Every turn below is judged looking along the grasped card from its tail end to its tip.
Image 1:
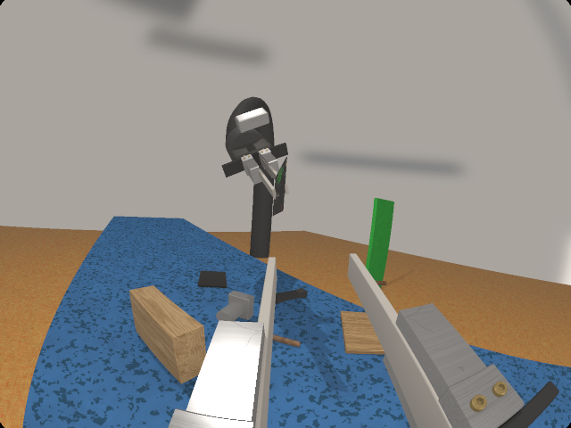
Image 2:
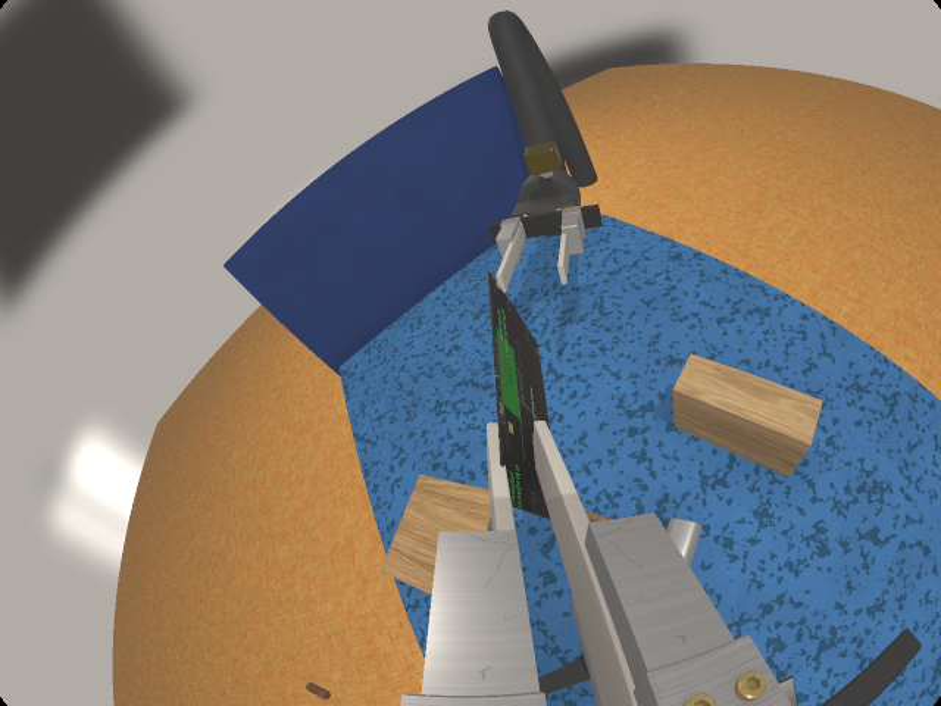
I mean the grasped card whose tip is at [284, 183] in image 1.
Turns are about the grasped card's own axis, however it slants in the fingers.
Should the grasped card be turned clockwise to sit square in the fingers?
yes
